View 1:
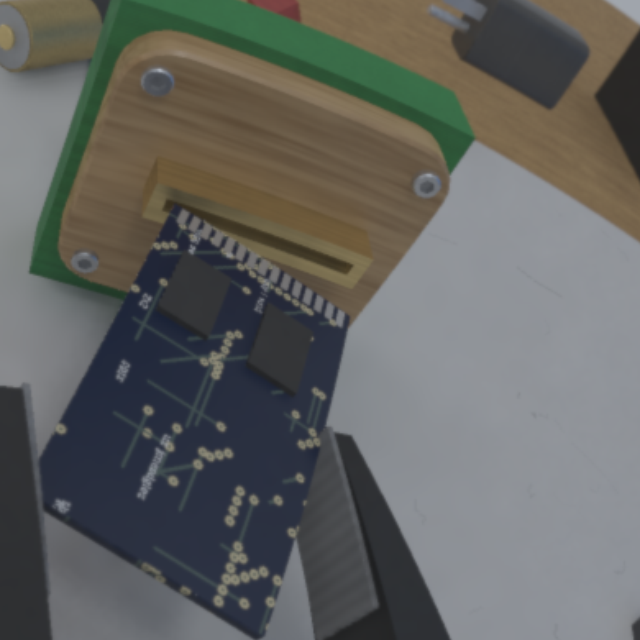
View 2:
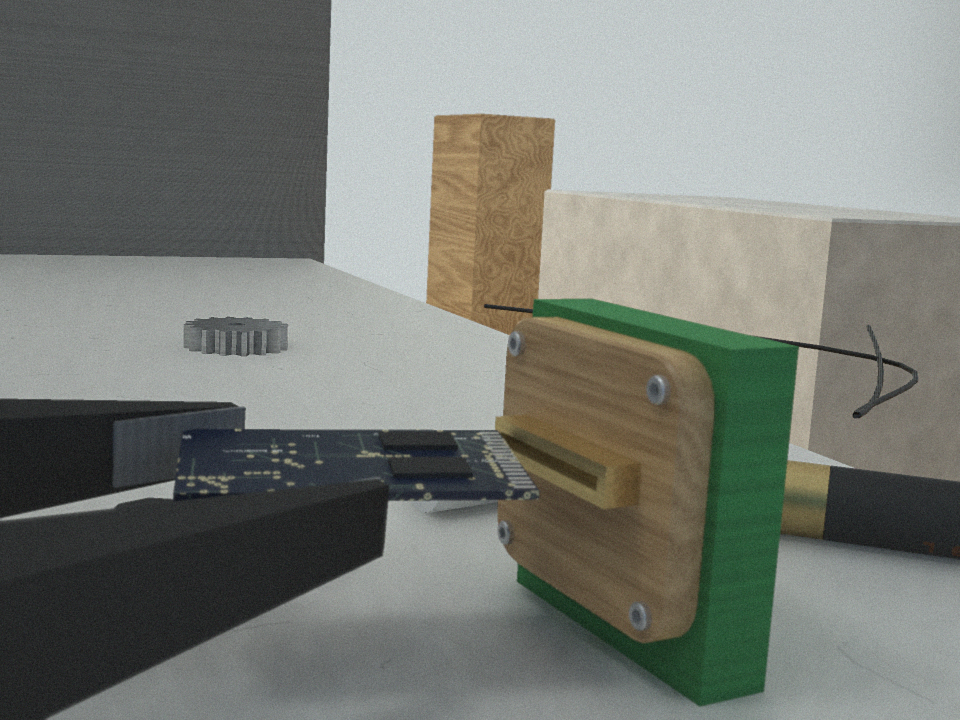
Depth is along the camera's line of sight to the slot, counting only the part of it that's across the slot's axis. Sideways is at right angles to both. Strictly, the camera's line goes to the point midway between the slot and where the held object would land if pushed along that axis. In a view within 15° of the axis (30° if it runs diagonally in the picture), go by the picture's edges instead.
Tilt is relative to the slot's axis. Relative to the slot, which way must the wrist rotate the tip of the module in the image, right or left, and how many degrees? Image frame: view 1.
Left, 14 degrees
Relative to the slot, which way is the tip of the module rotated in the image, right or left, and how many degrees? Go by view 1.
Right, 14 degrees
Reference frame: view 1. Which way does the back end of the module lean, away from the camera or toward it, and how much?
Toward the camera, 8 degrees.
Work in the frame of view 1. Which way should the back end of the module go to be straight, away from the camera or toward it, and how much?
Away from the camera, 8 degrees.
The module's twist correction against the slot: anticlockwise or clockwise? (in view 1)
The twist correction is anticlockwise.
